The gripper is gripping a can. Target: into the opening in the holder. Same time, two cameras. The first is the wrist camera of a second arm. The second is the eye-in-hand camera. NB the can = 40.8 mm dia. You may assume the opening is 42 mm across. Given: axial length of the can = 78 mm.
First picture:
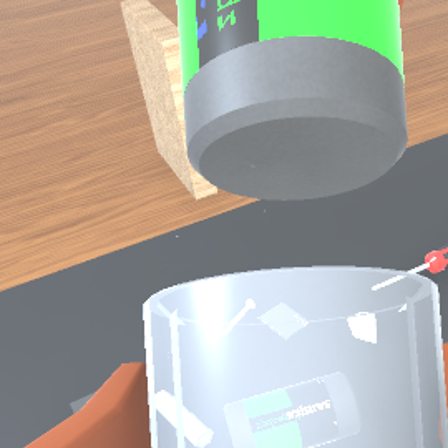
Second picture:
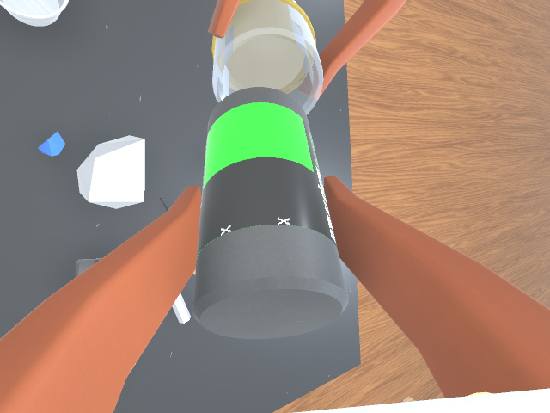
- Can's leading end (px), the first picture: (298, 165)
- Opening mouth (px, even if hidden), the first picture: (291, 301)
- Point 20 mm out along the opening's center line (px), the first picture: (284, 189)
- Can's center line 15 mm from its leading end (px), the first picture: (293, 86)
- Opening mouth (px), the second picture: (268, 86)
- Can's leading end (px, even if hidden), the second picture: (258, 129)
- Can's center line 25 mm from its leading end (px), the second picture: (261, 173)
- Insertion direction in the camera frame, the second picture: [-0.08, -0.79, 0.61]
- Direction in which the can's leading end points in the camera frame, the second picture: [-0.08, -0.79, 0.61]
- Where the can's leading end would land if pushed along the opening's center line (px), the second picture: (255, 93)
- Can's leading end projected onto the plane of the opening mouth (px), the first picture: (307, 306)
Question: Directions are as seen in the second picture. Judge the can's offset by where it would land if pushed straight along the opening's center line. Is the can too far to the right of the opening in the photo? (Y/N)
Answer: N
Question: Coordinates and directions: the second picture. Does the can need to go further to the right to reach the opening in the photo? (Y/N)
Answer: Y
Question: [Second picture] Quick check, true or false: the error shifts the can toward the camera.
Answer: False
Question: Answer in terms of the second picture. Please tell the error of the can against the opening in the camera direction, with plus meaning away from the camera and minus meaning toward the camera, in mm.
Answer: +3 mm
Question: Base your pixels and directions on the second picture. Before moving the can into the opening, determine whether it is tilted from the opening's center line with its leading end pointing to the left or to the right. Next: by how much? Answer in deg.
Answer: 0°
